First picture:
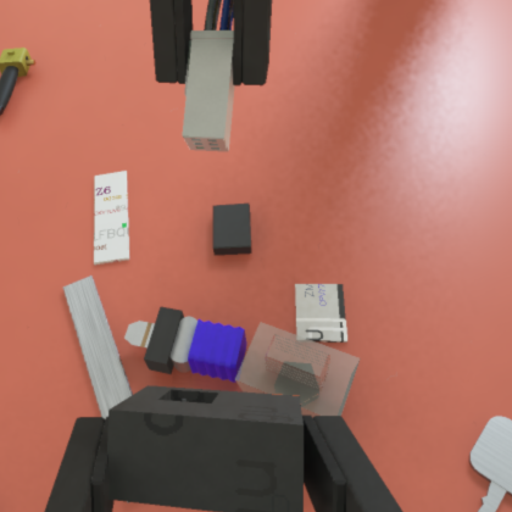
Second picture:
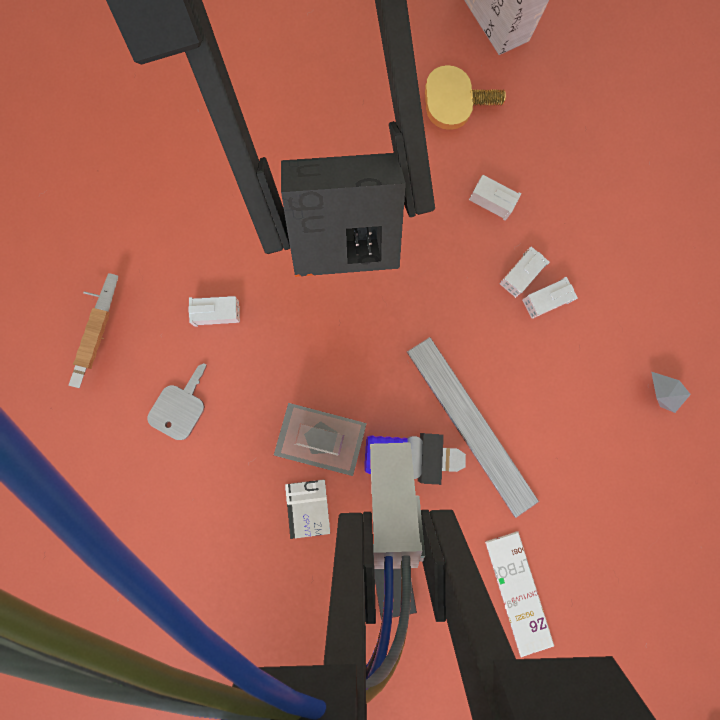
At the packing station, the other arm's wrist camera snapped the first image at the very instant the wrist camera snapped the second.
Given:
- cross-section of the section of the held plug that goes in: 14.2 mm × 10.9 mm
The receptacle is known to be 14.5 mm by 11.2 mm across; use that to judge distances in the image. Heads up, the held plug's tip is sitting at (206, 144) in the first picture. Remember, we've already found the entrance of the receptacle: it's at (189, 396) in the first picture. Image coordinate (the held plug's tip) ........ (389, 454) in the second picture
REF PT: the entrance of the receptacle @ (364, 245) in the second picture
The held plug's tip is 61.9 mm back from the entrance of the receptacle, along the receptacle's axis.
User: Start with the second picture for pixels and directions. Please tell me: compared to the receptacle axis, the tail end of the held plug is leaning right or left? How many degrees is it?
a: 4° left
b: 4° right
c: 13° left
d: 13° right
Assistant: a

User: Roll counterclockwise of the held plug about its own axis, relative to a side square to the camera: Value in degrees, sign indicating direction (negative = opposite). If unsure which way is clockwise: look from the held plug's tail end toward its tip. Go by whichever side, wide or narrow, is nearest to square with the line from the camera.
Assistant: -3

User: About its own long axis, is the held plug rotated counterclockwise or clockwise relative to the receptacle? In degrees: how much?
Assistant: counterclockwise, 1°

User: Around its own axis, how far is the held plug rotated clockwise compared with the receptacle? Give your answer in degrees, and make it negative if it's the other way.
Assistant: -1

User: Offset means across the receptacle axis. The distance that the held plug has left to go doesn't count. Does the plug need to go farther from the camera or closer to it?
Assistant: Closer to the camera, by 22.4 mm.

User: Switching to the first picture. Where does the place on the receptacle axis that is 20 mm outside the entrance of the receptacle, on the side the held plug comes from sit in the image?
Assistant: (192, 303)

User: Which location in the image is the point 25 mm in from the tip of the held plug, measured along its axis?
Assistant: (214, 55)

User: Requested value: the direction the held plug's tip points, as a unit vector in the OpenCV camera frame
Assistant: [-0.10, 0.99, -0.11]

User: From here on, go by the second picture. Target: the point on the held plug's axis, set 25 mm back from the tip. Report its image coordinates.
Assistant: (395, 545)

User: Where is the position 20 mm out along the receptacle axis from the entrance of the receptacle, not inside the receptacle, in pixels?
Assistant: (371, 290)

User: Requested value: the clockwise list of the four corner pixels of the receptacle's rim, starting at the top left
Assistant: (345, 228), (382, 225), (381, 261), (347, 264)

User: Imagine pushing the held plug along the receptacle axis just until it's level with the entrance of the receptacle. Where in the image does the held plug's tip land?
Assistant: (366, 294)

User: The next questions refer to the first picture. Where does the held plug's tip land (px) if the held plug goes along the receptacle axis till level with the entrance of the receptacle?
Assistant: (201, 382)

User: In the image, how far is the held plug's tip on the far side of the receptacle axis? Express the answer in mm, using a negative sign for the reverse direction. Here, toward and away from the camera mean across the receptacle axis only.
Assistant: 22.3
